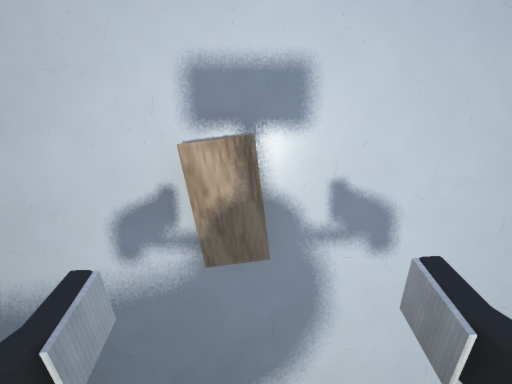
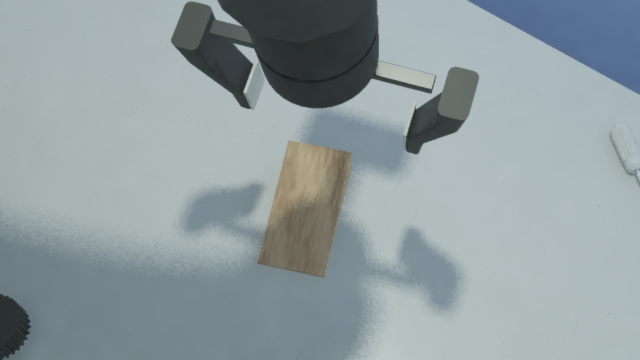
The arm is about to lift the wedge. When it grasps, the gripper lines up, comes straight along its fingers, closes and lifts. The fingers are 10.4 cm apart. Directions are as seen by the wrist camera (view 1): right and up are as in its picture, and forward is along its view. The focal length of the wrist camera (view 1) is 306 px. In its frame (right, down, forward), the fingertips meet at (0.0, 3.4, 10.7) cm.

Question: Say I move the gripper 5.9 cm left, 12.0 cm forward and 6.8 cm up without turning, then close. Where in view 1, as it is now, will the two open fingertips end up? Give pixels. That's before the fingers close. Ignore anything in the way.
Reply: (107, 148) and (247, 143)

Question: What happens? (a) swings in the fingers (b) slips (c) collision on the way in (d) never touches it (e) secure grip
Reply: c

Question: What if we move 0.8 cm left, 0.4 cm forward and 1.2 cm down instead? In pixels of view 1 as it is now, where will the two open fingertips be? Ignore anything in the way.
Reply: (92, 324) and (377, 313)

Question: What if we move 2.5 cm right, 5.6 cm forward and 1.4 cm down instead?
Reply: (205, 285) and (400, 277)

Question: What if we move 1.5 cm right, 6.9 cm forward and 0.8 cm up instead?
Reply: (192, 240) and (372, 233)
